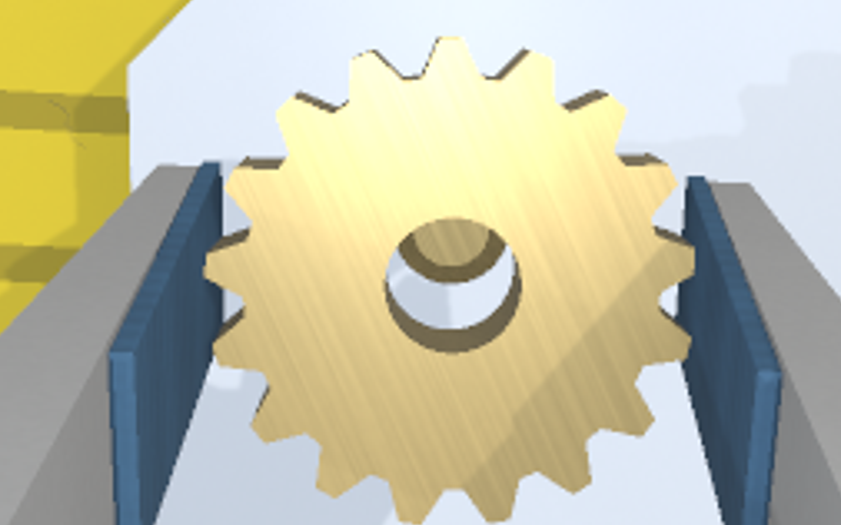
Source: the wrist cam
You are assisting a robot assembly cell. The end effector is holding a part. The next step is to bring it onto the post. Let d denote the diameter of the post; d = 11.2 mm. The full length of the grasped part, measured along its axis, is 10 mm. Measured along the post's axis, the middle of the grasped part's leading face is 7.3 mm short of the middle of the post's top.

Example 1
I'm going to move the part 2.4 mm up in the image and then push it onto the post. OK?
Not yet. Tilt the part's rear end 2 deg left, pivoting on its leading end. Then make that move, and slide it straight on.
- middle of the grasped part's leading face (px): [449, 266]
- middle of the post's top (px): [451, 228]
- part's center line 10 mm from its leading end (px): [453, 285]
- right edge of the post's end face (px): [489, 228]
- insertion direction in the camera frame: [-0.01, -0.08, 1.00]
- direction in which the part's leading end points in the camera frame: [-0.04, -0.08, 1.00]
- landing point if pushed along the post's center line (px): [450, 254]
